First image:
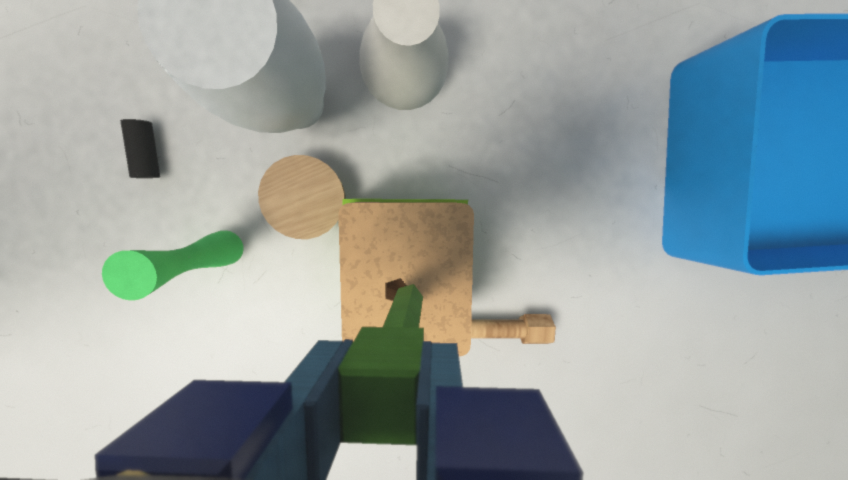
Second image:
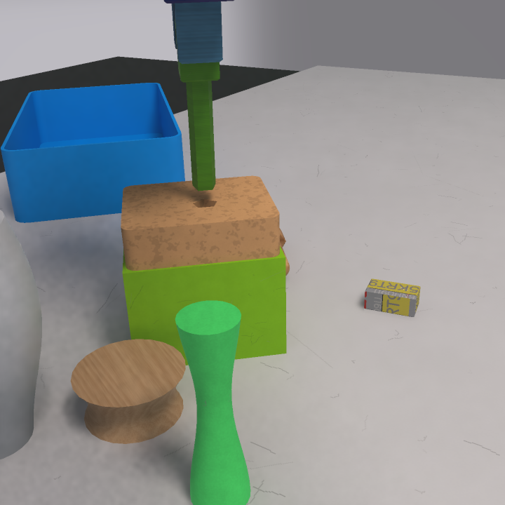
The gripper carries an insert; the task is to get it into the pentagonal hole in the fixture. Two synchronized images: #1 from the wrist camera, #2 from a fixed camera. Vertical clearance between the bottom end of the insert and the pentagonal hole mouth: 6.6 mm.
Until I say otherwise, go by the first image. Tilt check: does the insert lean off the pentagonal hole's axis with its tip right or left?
right
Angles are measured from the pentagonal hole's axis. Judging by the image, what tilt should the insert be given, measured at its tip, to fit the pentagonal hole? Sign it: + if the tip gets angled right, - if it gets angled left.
-6.5°
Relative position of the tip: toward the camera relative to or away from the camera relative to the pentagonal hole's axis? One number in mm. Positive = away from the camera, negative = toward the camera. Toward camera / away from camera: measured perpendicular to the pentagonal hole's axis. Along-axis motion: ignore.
0.9
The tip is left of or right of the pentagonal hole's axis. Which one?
right
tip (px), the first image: [409, 296]
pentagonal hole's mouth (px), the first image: [396, 290]
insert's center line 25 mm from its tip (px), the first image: [403, 317]
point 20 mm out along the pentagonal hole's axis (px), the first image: [396, 305]
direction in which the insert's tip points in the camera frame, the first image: [0.04, -0.13, 0.99]
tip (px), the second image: [204, 186]
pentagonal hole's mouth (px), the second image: [205, 203]
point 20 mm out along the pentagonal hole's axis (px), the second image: [202, 162]
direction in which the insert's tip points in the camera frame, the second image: [0.01, 0.85, 0.53]
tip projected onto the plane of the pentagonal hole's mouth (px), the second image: [205, 199]
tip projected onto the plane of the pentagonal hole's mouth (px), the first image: [409, 292]
